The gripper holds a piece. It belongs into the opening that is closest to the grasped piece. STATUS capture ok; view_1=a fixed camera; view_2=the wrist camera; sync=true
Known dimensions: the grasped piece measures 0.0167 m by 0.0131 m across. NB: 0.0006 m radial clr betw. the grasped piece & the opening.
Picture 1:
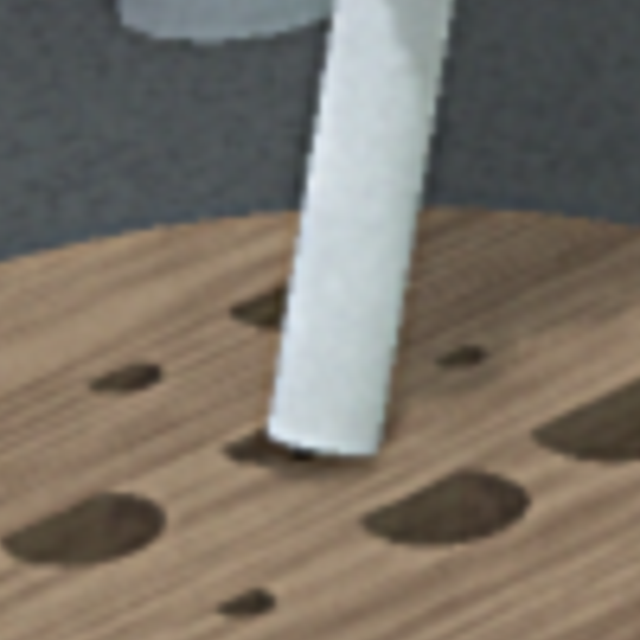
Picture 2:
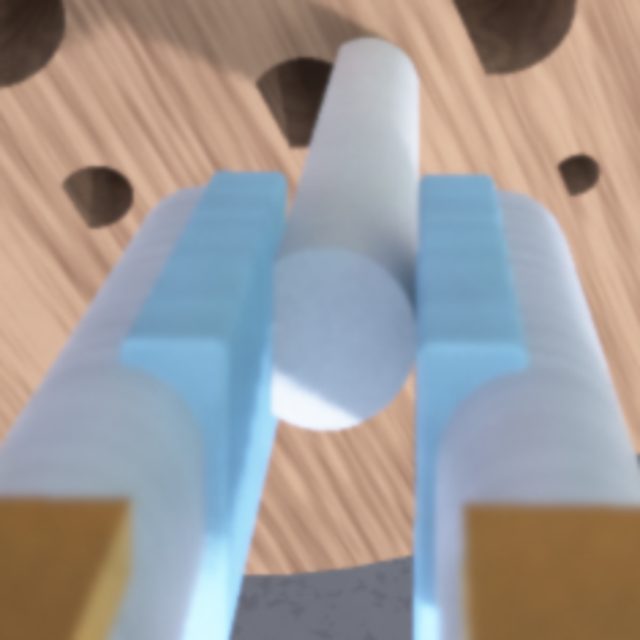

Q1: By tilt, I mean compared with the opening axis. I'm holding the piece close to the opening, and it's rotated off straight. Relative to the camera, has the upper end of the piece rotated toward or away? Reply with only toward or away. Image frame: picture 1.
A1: away
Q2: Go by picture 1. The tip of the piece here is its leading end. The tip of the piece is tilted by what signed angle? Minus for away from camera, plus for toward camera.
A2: +16°
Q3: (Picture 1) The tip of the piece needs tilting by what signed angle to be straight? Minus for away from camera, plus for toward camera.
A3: -16°
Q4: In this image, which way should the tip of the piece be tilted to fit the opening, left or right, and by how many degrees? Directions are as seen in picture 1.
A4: Right, 15 degrees
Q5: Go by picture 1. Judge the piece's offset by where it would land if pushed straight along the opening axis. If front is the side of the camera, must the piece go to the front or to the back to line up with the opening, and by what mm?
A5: To the back, 9.5 mm.
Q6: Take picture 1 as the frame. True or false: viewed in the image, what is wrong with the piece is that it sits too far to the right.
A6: True
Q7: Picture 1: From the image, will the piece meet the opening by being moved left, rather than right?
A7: Yes
